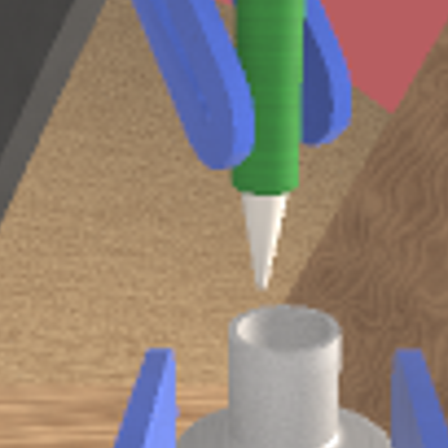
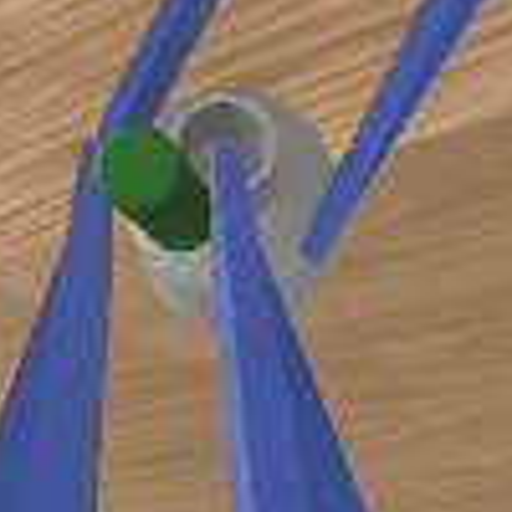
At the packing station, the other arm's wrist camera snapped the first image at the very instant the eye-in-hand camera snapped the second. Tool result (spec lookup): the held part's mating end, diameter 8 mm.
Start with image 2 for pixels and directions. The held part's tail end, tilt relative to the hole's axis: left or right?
Left
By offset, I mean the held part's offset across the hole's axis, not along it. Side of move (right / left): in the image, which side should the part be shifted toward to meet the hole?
Right
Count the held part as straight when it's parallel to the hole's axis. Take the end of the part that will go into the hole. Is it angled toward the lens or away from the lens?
Away from the lens
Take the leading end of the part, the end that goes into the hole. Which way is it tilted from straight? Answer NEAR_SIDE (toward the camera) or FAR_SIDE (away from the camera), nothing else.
FAR_SIDE
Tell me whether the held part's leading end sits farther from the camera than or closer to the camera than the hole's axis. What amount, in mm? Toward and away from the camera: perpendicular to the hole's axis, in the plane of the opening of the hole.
Closer, 14.6 mm
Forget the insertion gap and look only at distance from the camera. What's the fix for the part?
Move it away from the camera.
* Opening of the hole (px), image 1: (283, 328)
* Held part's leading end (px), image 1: (261, 288)
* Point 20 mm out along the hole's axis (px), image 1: (284, 212)
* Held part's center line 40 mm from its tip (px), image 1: (268, 57)
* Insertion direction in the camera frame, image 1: [0.00, 0.90, 0.44]
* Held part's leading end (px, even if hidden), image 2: (198, 234)
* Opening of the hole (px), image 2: (222, 145)
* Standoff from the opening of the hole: 0.3 mm
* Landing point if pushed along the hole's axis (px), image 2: (199, 235)
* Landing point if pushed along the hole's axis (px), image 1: (261, 289)
